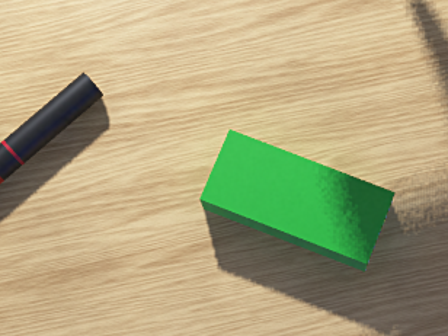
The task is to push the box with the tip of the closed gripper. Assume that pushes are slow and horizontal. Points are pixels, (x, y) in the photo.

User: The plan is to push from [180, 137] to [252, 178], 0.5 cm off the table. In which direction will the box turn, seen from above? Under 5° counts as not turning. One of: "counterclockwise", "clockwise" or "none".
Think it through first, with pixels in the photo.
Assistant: In the photo, it goes mostly right.
The center of mass is at [297, 200].
The push's line passes through the center of mass.
Pushing right, through the center of mass, slides it with almost no turn.
Answer: none
